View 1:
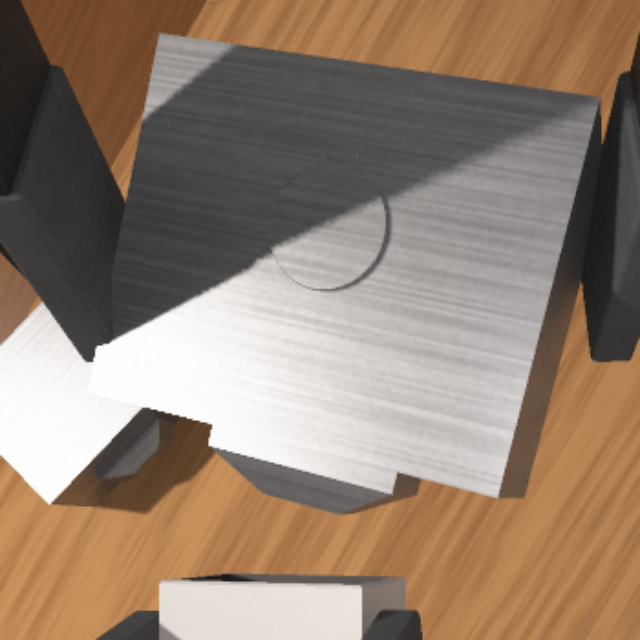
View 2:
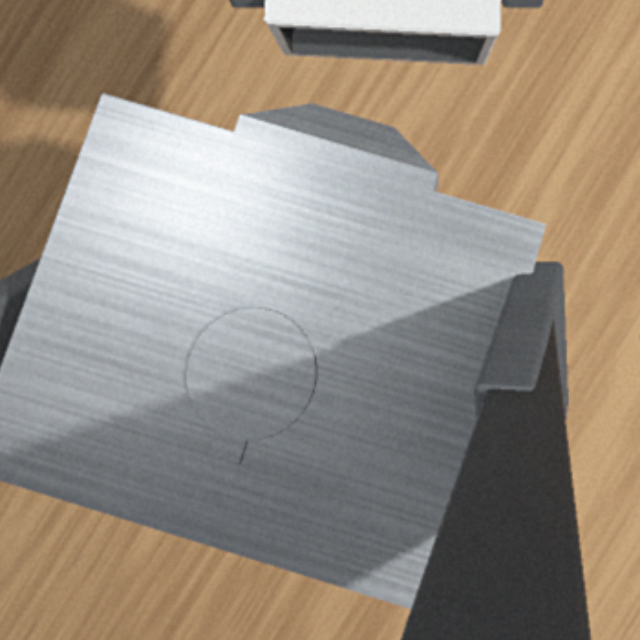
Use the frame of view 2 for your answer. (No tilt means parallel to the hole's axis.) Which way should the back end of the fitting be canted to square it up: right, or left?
It should be canted right.
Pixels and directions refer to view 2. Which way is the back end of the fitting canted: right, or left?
It's canted left.
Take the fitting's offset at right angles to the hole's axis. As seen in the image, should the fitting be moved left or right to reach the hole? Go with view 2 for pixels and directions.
Right
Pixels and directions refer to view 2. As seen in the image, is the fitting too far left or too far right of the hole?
Too far left
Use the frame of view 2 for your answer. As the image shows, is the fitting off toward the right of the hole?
No
